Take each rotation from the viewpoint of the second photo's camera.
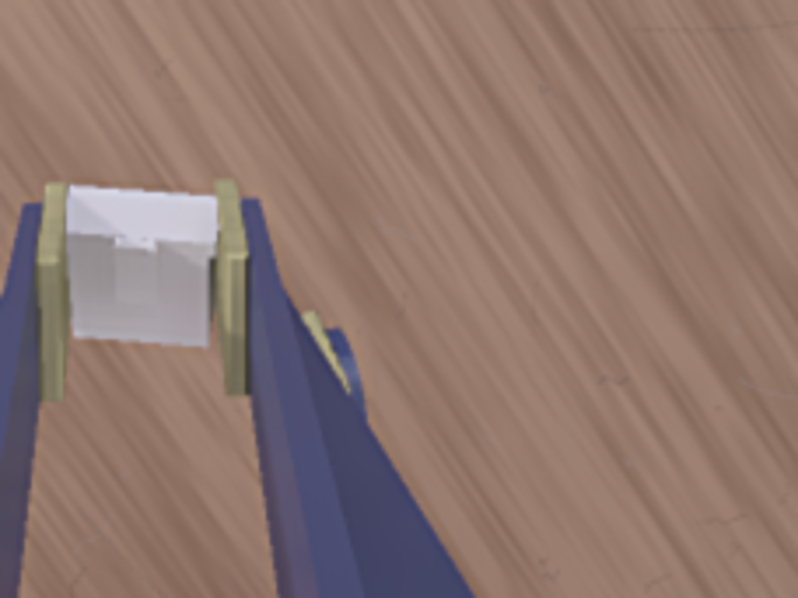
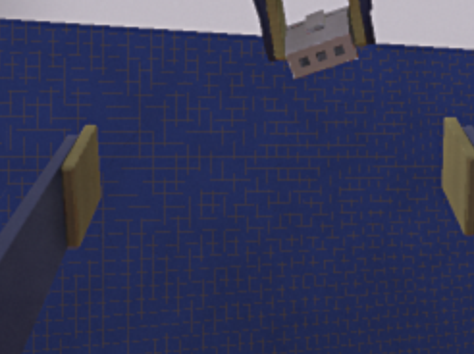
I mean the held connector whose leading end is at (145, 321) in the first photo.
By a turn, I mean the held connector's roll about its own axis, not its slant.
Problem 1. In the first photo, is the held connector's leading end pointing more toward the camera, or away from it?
away
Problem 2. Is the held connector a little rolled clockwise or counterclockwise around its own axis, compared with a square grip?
counterclockwise
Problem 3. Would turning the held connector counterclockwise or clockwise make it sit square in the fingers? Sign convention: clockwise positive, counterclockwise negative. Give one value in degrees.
+9
